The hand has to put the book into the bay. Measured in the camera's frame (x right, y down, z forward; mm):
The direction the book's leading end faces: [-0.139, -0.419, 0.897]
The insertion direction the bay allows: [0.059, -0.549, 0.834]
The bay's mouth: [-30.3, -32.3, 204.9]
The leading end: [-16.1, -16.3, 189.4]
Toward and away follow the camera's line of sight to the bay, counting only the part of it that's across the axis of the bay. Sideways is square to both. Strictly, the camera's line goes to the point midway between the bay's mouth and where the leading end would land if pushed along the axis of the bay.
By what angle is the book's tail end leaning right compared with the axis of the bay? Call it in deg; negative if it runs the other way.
+8
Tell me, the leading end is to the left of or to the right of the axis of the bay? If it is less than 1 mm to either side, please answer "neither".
right
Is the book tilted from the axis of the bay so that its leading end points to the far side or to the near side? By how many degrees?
far side, 12 deg
